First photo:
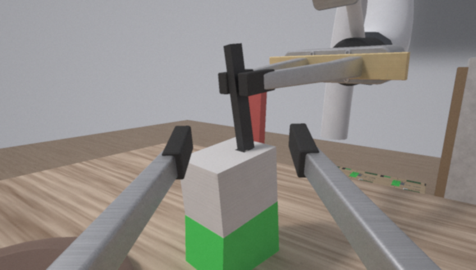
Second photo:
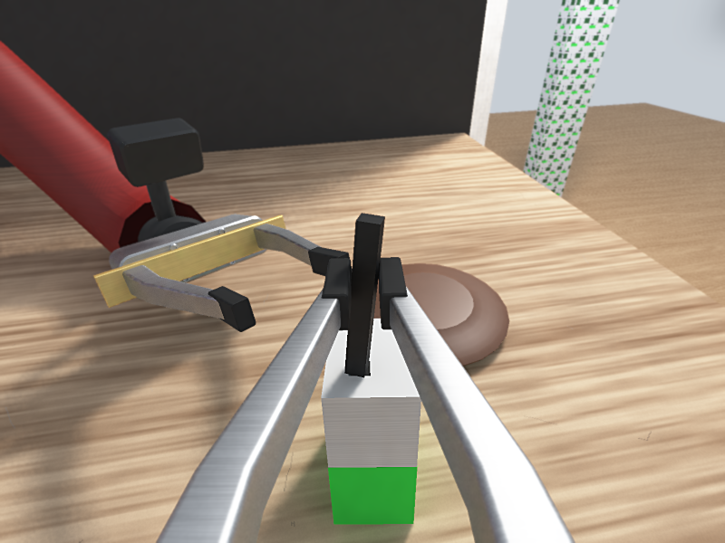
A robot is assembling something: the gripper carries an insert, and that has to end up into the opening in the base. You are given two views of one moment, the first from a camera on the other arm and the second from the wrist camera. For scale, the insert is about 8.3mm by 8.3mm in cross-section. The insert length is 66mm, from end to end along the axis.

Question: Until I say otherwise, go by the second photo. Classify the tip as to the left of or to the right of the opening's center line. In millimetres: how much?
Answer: left, 1.1 mm

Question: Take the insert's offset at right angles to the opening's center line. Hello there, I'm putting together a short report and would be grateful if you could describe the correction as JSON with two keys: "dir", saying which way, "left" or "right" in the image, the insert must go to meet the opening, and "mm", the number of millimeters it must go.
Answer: {"dir": "right", "mm": 1.1}

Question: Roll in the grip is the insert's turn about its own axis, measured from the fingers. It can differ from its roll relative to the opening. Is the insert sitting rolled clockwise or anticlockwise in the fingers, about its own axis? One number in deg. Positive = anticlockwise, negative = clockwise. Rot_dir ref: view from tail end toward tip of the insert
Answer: -13

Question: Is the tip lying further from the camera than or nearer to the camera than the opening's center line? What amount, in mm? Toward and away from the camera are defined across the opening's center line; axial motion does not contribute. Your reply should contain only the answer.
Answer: nearer, 0.7 mm

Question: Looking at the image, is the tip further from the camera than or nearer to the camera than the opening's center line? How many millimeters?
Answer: nearer, 0.7 mm

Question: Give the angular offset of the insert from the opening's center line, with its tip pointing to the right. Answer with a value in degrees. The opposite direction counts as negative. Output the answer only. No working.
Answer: -6

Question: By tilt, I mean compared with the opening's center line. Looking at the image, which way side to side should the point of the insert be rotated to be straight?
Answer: Right

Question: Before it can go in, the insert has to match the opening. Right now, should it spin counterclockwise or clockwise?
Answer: counterclockwise
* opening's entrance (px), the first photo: (243, 149)
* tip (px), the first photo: (245, 148)
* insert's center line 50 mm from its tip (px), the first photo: (235, 70)
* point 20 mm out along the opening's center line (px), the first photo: (242, 119)
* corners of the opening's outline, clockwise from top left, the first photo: (234, 149), (243, 146), (253, 148), (244, 152)
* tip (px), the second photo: (356, 368)
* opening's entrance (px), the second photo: (359, 368)
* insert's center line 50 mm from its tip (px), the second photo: (366, 260)
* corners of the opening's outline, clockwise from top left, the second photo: (349, 361), (370, 361), (370, 375), (348, 376)
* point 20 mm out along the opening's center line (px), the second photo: (358, 329)
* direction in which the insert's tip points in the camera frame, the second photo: [-0.08, 0.88, 0.47]
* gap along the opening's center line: 0.6 mm
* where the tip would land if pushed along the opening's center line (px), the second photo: (356, 369)
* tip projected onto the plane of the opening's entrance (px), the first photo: (245, 149)

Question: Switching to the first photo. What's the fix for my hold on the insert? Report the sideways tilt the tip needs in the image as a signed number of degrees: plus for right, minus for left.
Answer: -4°

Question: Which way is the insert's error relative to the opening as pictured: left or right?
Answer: Right
